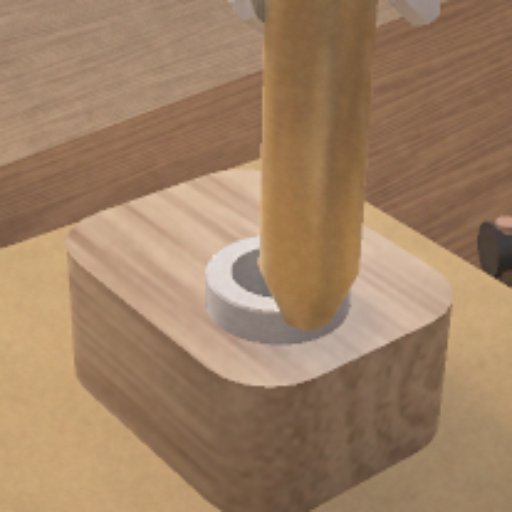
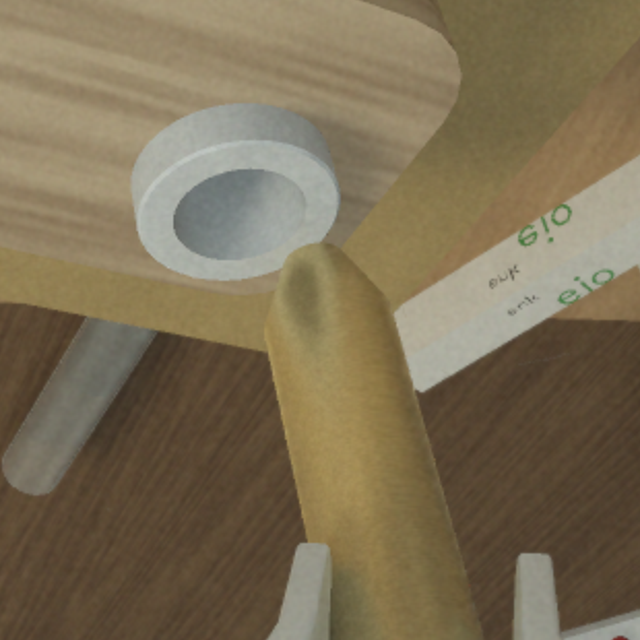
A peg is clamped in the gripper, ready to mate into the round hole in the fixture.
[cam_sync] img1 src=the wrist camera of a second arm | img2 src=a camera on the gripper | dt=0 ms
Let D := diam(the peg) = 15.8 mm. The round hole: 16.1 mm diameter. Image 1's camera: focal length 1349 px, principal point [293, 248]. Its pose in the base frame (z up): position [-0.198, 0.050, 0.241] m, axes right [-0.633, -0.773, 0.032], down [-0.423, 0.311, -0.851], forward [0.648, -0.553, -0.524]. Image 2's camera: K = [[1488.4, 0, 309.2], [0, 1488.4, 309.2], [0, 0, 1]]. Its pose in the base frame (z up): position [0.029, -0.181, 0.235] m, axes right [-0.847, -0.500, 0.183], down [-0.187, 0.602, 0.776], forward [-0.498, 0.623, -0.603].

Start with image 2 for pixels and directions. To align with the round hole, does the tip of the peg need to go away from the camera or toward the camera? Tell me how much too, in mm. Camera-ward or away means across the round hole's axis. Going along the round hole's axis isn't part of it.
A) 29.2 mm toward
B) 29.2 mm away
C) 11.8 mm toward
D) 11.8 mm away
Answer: C
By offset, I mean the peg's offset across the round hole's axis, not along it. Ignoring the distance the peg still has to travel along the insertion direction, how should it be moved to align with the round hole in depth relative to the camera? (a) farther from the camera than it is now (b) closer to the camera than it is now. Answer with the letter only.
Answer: b
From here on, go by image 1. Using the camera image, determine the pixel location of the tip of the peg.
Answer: [307, 315]
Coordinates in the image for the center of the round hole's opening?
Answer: [278, 271]
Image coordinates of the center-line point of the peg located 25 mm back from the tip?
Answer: [313, 178]
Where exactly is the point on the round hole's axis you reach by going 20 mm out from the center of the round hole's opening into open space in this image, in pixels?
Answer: [281, 166]
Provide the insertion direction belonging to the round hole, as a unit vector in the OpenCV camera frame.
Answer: [-0.03, 0.85, 0.52]
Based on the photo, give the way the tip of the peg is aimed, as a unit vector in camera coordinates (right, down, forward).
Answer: [-0.03, 0.85, 0.52]
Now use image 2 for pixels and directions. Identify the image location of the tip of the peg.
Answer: [314, 263]
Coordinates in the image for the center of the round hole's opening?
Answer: [240, 216]
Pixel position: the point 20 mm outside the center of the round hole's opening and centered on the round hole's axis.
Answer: [268, 349]
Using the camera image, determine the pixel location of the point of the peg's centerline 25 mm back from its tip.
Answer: [354, 428]
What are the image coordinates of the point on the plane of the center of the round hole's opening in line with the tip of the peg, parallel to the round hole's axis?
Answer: [313, 262]
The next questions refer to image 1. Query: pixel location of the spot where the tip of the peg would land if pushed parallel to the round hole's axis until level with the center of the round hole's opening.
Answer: [307, 316]
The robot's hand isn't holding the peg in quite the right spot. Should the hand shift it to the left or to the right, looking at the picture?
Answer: It should shift it to the left.
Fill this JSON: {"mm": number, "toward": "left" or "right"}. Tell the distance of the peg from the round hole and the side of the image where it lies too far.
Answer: {"mm": 5.0, "toward": "right"}
